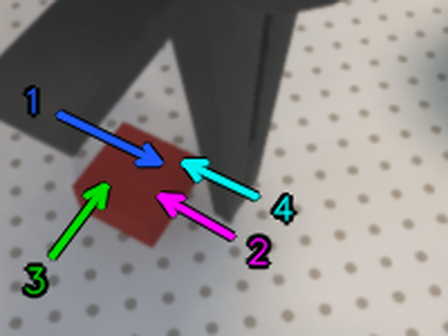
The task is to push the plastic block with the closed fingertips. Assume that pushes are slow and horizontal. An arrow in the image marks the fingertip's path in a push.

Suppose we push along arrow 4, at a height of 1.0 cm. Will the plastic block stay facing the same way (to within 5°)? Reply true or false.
false
